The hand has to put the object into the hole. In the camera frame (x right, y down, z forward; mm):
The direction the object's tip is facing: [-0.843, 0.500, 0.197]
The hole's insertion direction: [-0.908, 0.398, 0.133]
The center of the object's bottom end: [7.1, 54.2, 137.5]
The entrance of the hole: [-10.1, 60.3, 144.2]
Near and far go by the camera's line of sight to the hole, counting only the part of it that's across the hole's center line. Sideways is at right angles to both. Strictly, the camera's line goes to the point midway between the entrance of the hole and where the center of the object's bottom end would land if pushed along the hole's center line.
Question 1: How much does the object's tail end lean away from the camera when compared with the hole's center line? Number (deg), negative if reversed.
-6
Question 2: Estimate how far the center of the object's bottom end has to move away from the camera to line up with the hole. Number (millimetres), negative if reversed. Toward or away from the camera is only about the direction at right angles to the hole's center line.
3.5
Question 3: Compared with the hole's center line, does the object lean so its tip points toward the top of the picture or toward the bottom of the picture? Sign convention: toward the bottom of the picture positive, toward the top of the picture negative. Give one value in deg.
5
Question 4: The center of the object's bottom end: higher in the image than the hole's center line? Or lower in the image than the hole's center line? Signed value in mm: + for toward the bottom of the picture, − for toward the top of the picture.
2.8
